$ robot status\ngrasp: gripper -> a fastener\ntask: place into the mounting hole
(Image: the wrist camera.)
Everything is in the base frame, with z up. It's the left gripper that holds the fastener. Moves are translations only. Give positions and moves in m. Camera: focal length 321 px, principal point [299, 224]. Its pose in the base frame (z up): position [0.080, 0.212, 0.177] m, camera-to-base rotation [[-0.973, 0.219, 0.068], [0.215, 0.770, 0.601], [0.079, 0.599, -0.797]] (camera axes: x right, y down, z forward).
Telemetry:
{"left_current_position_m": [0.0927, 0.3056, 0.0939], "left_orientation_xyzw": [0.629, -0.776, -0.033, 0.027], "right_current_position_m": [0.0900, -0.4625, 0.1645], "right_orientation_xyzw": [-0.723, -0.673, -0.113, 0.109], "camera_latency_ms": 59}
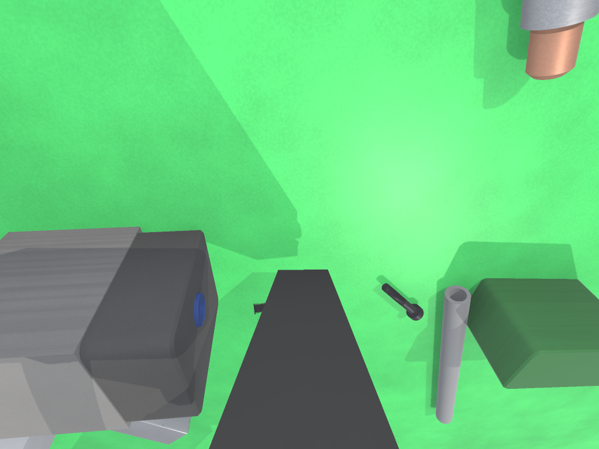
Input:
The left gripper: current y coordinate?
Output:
0.3056
